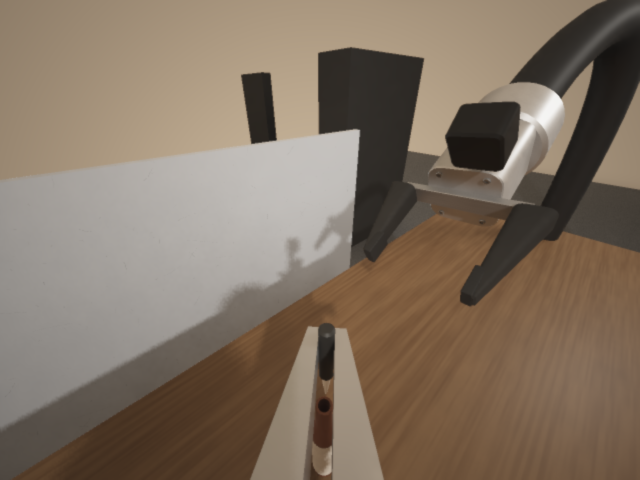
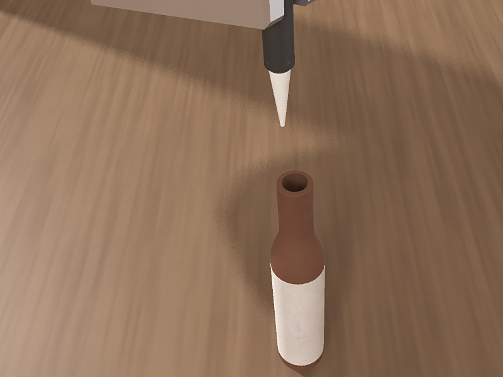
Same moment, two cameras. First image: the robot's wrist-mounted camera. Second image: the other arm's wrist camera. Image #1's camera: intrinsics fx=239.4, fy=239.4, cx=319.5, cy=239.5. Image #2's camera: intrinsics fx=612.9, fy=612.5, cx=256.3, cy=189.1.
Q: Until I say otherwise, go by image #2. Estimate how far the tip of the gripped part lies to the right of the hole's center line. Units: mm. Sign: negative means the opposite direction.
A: -2.6
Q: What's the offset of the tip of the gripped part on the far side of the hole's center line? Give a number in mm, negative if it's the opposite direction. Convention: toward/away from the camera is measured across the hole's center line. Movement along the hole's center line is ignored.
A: 1.2
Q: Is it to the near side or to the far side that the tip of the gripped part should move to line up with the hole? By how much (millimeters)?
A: 1.2 mm to the near side
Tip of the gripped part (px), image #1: (325, 393)
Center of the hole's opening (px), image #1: (324, 405)
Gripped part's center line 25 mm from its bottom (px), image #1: (326, 366)
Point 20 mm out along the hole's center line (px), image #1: (324, 387)
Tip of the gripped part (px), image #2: (282, 125)
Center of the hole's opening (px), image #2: (294, 182)
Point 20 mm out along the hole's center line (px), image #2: (292, 128)
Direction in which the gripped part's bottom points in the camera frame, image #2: [0.07, 0.70, 0.72]
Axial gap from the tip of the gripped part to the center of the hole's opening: 20.0 mm
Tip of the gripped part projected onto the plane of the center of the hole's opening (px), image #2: (285, 179)
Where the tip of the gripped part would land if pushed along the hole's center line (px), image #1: (325, 410)
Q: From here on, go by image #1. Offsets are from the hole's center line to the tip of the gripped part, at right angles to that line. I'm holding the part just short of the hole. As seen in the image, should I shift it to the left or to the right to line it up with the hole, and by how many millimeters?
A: To the left, 1.0 mm
